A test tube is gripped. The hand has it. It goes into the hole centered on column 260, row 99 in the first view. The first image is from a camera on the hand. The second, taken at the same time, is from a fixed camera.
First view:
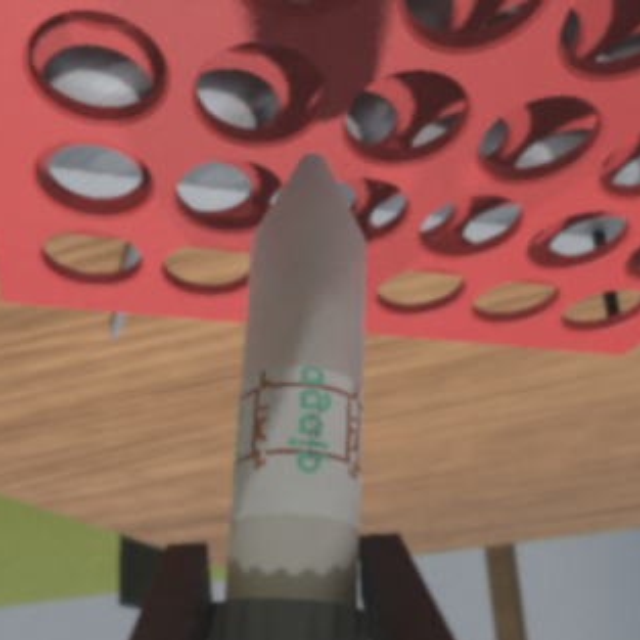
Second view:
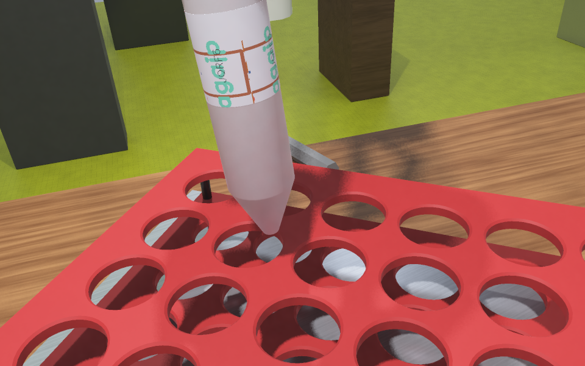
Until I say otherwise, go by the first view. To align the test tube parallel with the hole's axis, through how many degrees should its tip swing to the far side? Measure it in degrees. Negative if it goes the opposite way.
-1

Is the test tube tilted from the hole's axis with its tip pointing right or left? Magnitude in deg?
Right, 6 degrees

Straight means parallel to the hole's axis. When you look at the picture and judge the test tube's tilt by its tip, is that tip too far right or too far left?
The tip is too far right.

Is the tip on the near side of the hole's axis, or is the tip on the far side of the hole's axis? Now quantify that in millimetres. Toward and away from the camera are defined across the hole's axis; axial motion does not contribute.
Far side, 6.5 mm

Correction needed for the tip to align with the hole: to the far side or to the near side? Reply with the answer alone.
Near side
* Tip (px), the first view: (312, 162)
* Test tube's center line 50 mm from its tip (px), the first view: (302, 375)
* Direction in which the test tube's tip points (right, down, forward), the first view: [0.05, -0.95, 0.30]
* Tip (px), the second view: (271, 229)
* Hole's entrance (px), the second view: (248, 242)
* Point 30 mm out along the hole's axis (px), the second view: (240, 177)
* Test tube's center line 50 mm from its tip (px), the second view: (245, 103)
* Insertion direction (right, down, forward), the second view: [0.05, 0.84, 0.54]
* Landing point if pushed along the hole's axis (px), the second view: (273, 254)
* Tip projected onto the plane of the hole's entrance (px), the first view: (309, 118)

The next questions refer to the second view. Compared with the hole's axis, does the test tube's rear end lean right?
No

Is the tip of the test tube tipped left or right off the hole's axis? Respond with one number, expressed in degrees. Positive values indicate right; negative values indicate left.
5
